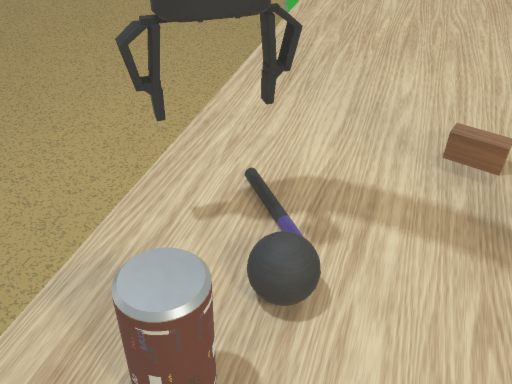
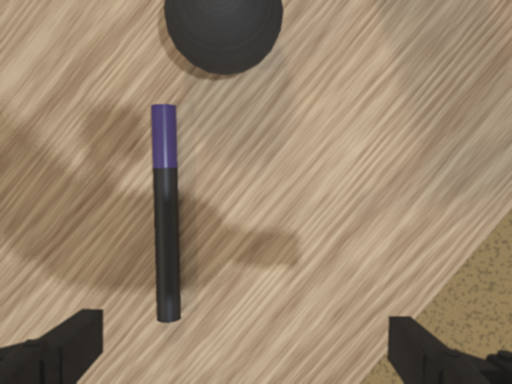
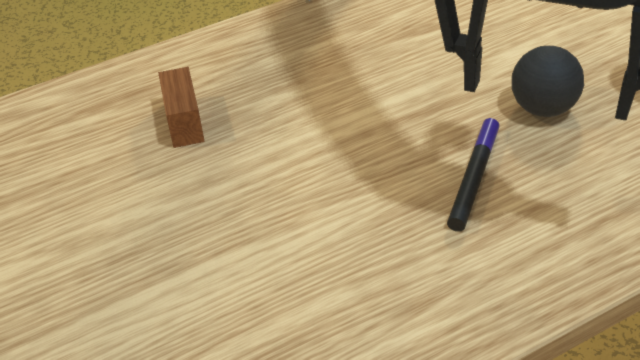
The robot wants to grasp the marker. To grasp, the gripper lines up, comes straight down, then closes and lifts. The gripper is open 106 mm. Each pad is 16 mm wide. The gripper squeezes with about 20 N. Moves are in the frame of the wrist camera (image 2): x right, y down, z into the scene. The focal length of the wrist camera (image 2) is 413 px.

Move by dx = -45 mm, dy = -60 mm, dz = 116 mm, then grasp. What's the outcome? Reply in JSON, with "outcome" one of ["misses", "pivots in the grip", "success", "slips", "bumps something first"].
{"outcome": "success"}

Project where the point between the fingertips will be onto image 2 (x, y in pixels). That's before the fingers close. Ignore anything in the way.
(181, 180)

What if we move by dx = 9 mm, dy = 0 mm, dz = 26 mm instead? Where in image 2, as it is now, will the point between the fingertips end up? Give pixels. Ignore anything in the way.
(268, 313)
